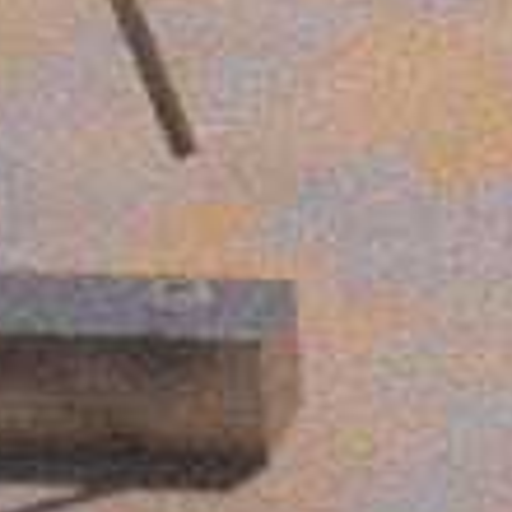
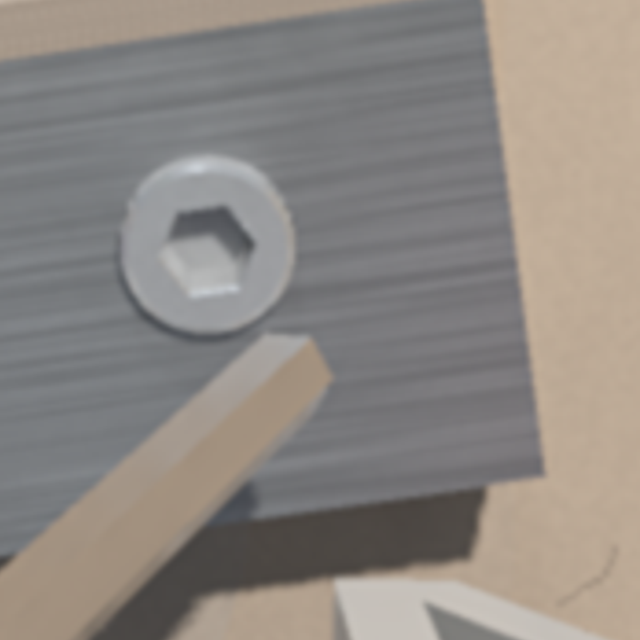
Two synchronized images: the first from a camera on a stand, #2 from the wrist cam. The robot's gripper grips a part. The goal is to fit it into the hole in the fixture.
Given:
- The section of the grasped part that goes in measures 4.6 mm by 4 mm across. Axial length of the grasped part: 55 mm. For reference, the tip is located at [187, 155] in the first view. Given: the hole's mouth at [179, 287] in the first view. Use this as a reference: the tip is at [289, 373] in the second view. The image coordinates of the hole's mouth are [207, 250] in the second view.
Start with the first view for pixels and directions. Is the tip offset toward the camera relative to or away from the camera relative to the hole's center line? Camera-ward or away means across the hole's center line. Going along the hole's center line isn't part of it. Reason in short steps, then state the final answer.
The first view: tip at [187, 155], hole at [179, 287]
The second view: tip at [289, 373], hole at [207, 250]
Let g be the gap along the axis, d the offset away from the first view's camera, and s the offset to the right in the first view
s ≈ 2.9 mm
In the first view it looks 20.3 mm out along the axis: 0.94 g + 0.34 d = 20.3
In the second view it looks 6.3 mm out along the axis: 0.22 g - 0.92 d - 0.31 s = 6.3
Solving: g = 22.5 mm, d = -2.4 mm
Final answer: toward
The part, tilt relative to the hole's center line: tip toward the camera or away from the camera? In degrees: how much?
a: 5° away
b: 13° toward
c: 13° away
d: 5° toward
d
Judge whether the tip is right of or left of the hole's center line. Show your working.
Tip at [187, 155], hole at [179, 287]
Gap along the axis ≈ 22.5 mm
Pushed straight in, it lands at [197, 291]
Its miss has a component of 17.9 px right
Scale that way ≈ 6.15 px/mm
Offset = 17.9 / 6.15 = 2.9 mm
Final answer: right
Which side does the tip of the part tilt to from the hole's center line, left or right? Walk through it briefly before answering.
Tip at [187, 155]
20 mm back along its center line: [137, 36]
If it were straight, that would be at [177, 30]
The difference has a component of 40.5 px left
At about 6.39 px/mm, that's 40.5 / 6.39 = 6.3 mm
Its rear end leans asin(6.3 / 20) = 18° that way, so its tip points right
Final answer: right
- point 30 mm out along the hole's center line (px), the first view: [165, 105]
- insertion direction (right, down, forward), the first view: [0.02, 0.83, 0.55]
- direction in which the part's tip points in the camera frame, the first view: [0.34, 0.81, 0.47]
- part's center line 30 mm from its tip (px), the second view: [78, 574]
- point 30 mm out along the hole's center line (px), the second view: [217, 389]
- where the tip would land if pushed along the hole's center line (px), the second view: [274, 270]
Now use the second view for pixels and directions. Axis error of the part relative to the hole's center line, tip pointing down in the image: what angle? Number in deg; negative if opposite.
-2
